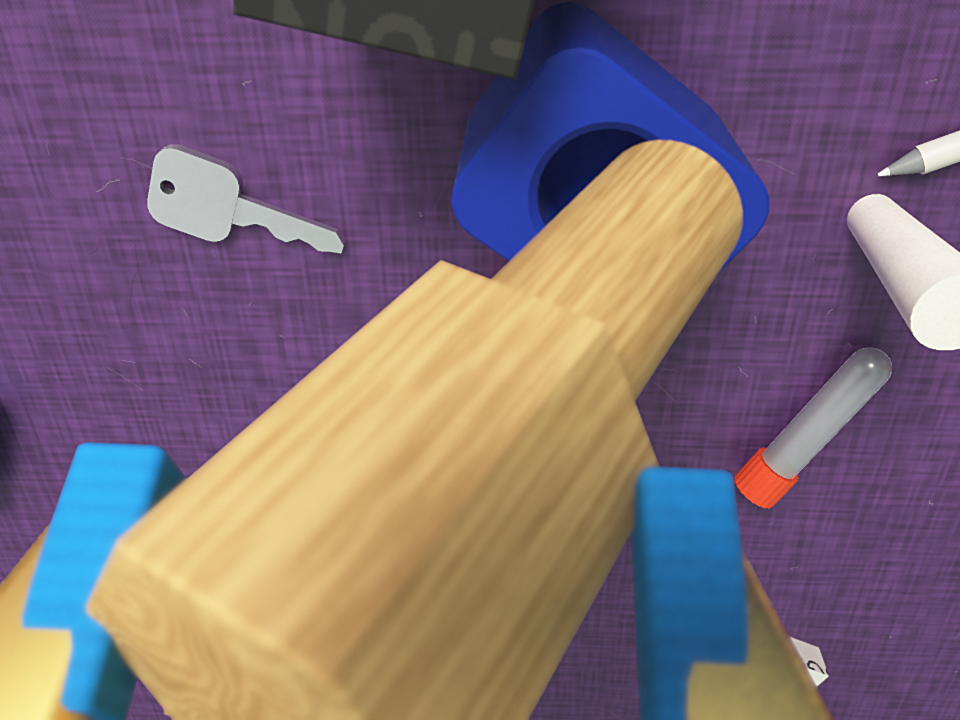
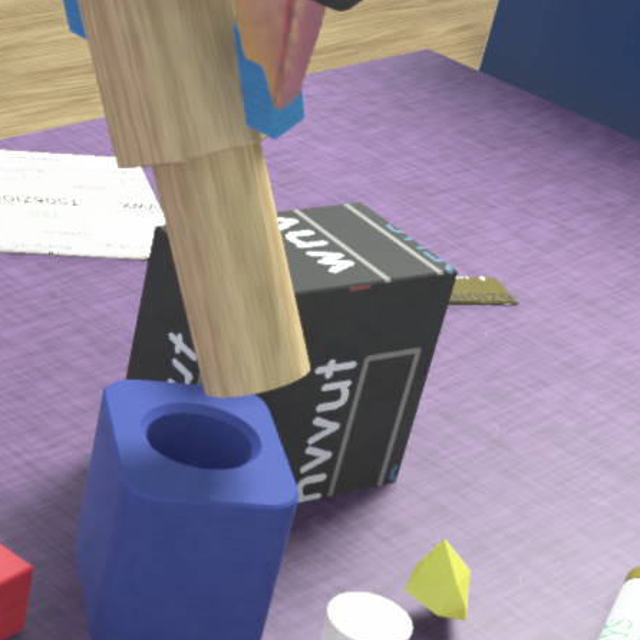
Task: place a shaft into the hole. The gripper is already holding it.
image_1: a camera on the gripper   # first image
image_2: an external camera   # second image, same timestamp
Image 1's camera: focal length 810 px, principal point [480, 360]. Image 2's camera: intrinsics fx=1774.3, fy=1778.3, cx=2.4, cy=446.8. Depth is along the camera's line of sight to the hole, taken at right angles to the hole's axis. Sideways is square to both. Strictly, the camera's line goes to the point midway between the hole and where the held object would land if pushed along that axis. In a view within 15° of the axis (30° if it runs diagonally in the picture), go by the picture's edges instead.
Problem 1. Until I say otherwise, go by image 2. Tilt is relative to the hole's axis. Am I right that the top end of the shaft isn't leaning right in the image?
Yes
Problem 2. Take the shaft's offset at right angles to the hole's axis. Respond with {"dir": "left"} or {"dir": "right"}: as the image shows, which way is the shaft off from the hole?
{"dir": "right"}
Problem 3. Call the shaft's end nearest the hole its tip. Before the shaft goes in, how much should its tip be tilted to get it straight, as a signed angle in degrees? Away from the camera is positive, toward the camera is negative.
+13.3°
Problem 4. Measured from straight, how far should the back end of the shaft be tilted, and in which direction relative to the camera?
13.3°, toward the camera
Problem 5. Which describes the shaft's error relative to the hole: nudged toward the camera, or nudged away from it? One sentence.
It's nudged toward the camera.
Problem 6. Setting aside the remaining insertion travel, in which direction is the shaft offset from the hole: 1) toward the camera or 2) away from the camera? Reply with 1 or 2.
1
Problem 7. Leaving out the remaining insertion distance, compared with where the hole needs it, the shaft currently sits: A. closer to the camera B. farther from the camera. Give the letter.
A
